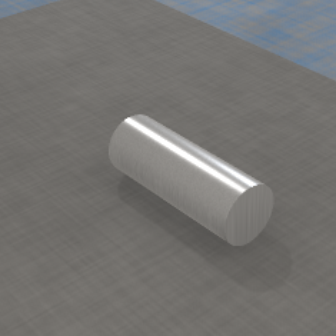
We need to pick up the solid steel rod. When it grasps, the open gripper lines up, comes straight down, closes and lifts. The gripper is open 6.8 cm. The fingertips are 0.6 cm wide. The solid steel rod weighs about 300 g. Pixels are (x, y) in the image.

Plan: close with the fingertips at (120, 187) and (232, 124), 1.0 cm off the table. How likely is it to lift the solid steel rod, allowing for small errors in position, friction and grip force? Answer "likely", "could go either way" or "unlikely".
likely
